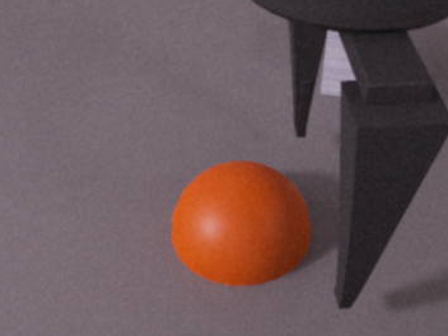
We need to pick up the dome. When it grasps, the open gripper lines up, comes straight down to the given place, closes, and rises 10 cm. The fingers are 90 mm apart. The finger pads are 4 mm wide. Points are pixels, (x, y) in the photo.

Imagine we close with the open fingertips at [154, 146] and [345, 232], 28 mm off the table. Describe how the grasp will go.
It slips out as the fingers close.
